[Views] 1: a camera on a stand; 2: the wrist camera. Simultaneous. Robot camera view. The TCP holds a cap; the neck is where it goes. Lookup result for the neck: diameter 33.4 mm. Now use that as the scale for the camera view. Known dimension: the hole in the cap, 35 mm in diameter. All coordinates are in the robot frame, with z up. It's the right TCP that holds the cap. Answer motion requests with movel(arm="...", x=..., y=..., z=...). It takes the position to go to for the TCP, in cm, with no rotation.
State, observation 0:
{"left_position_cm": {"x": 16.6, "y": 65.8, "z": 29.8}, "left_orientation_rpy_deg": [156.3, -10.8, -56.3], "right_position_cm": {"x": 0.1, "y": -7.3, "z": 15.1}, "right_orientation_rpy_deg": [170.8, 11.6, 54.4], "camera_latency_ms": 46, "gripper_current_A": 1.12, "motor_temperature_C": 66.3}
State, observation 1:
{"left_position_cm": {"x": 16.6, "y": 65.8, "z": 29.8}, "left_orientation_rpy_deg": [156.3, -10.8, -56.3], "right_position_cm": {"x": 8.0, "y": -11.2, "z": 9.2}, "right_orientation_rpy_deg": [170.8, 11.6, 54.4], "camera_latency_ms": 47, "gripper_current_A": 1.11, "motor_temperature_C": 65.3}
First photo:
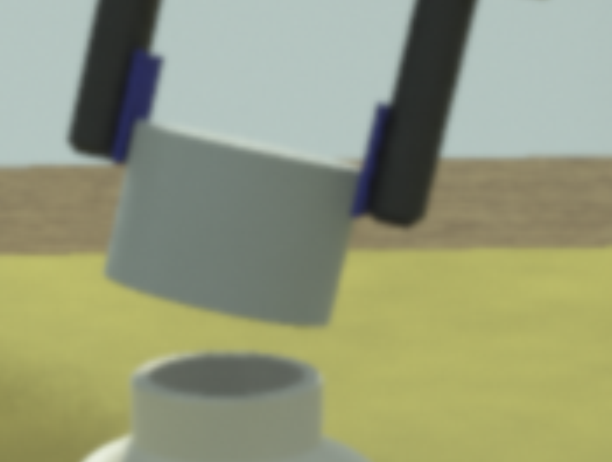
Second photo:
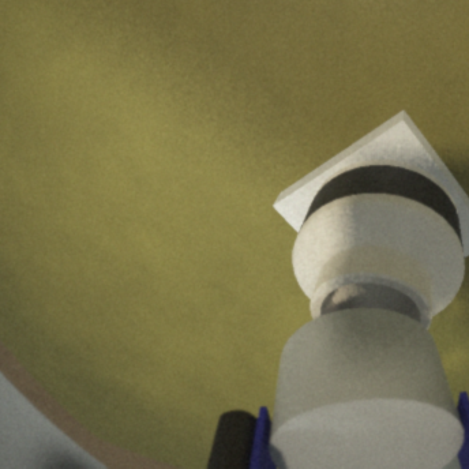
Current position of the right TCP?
{"x": 8.0, "y": -11.2, "z": 9.2}
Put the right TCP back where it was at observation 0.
movel(arm="right", x=0.1, y=-7.3, z=15.1)
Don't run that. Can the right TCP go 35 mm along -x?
movel(arm="right", x=4.5, y=-11.2, z=9.2)
